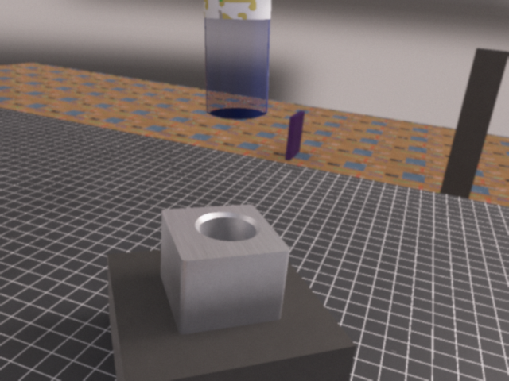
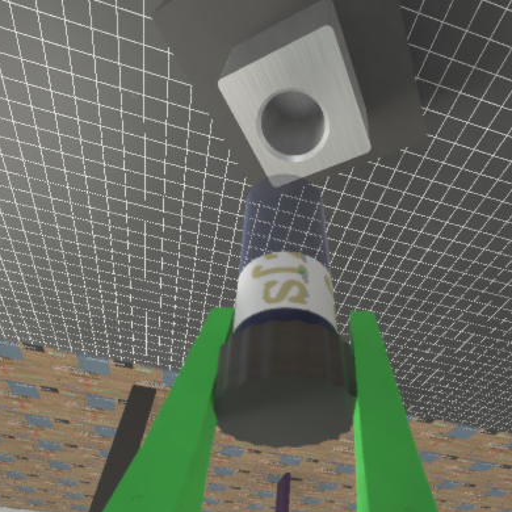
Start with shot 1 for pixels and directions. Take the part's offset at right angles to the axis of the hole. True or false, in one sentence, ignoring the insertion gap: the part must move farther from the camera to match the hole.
False, it must not move farther from the camera.
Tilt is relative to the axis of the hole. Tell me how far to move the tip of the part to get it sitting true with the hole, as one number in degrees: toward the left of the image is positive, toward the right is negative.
4°
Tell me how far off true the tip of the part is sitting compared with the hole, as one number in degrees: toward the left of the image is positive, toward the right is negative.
-4°
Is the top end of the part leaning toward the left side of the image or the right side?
Left side
